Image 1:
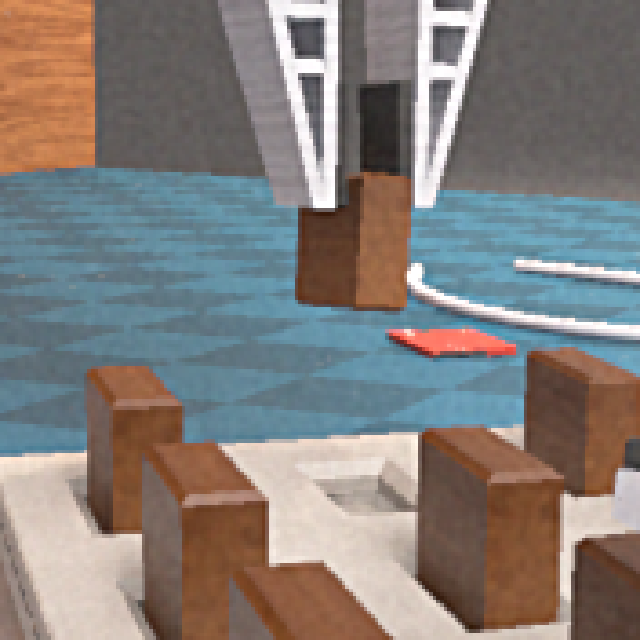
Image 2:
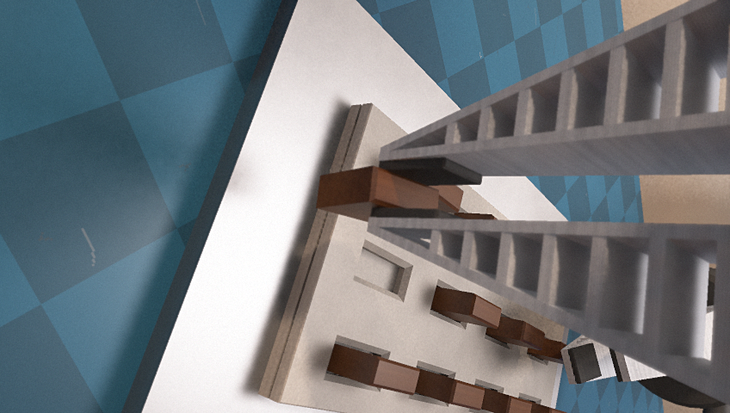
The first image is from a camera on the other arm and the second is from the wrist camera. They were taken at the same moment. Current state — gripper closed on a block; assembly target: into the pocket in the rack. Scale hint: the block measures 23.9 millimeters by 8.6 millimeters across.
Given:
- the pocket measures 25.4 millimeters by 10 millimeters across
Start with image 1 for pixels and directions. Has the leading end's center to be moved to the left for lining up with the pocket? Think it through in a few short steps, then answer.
Leading end at (348, 308), pocket at (368, 485)
Gap along the axis ≈ 17.7 mm
Pushed straight in, it lands at (347, 416)
Its miss has a component of 22.1 px to the left
Scale that way ≈ 6.69 px/mm
Offset = 22.1 / 6.69 = 3.3 mm
Answer: no
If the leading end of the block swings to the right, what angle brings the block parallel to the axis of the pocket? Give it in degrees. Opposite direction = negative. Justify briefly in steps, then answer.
Leading end at (348, 308)
20 mm back along its center line: (354, 184)
If it were straight, that would be at (349, 184)
The difference has a component of 5.2 px to the right
At about 6.29 px/mm, that's 5.2 / 6.29 = 0.8 mm
Its rear end leans asin(0.8 / 20) = 2° that way, so its leading end points to the left
Answer: +2
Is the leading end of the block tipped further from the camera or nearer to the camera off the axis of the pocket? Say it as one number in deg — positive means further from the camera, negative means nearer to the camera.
-8
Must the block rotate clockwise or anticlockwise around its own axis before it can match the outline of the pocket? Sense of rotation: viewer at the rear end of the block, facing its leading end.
clockwise
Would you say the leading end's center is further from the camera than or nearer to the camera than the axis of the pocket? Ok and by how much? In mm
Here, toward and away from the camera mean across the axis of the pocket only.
further, 44.5 mm
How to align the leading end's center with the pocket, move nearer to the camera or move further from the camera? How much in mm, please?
nearer, 44.5 mm
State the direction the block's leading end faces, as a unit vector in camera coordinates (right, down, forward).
[-0.06, 1.00, 0.03]
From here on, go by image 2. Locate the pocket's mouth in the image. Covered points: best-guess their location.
(385, 272)
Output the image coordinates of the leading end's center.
(350, 202)
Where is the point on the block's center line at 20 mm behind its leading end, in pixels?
(405, 195)
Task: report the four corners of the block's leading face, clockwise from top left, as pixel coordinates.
(320, 180), (380, 199), (378, 222), (316, 205)
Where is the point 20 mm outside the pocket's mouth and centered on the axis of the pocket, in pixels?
(433, 279)
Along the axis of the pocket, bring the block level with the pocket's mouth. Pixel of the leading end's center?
(306, 200)
